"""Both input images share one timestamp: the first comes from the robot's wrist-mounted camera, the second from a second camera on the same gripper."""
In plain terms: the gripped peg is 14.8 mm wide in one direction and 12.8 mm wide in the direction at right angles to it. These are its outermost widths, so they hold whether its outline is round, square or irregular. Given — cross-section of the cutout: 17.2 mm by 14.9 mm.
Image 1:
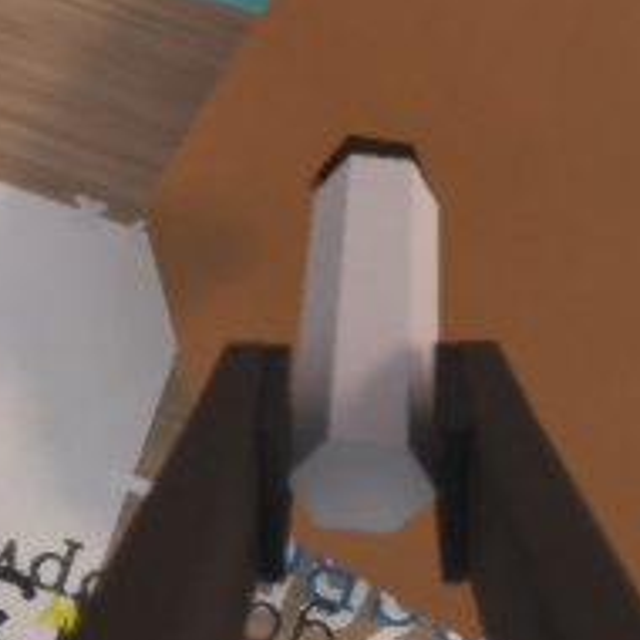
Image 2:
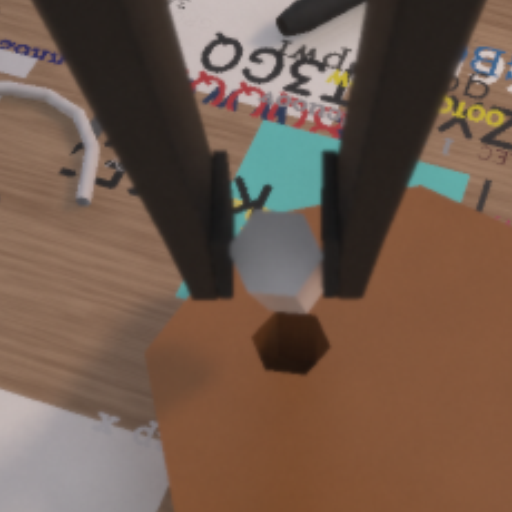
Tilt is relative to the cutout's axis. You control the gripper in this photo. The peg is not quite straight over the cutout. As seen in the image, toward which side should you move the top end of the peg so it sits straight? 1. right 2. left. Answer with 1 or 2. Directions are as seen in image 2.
1
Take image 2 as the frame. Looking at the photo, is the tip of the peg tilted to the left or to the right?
To the right.
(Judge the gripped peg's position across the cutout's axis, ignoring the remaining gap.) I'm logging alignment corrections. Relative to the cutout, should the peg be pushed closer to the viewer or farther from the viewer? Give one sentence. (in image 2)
It should be pushed closer to the viewer.
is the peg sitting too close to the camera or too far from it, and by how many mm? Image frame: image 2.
too far from the camera, 3.1 mm
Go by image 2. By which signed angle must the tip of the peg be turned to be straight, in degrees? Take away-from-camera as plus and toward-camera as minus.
-28°
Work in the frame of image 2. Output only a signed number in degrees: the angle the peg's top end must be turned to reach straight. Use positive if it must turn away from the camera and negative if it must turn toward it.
28
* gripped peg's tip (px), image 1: [376, 199]
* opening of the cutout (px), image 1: [372, 193]
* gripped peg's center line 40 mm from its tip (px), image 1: [362, 459]
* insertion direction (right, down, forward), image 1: [0.01, -0.14, 0.99]
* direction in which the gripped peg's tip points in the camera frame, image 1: [0.05, -0.59, 0.81]
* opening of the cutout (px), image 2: [291, 342]
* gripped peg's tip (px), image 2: [291, 280]
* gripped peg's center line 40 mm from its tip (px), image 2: [277, 255]
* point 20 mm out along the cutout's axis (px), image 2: [289, 290]
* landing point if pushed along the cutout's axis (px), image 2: [292, 329]
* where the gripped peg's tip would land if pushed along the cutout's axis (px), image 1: [375, 170]
